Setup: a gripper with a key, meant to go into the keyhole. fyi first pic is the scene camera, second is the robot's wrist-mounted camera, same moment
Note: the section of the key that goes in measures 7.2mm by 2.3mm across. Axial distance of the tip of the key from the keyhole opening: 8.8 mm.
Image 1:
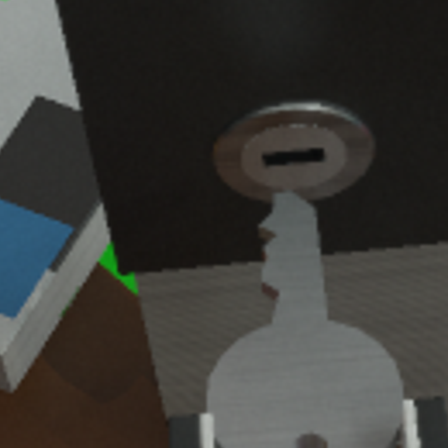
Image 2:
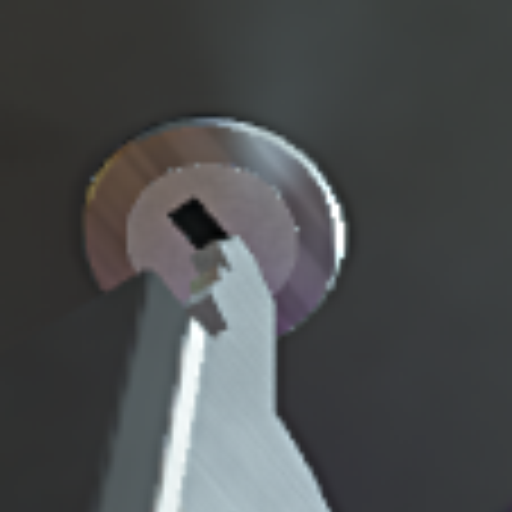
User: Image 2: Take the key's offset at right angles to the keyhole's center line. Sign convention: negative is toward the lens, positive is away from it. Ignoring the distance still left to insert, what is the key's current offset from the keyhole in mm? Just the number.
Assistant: -4
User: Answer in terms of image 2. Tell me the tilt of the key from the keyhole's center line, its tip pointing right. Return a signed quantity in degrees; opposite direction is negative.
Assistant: -2.9
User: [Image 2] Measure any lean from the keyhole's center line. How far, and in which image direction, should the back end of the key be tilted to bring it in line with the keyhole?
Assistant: 2.9° to the left
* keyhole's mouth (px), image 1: [293, 157]
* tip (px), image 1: [283, 198]
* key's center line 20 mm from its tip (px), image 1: [297, 331]
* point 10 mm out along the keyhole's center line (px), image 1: [299, 222]
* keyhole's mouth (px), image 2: [212, 241]
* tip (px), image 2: [231, 253]
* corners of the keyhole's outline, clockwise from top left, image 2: [165, 214], [195, 195], [257, 268], [228, 286]
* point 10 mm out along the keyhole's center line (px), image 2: [201, 303]
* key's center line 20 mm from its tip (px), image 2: [226, 395]
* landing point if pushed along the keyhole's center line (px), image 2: [238, 201]
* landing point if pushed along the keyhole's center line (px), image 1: [279, 139]
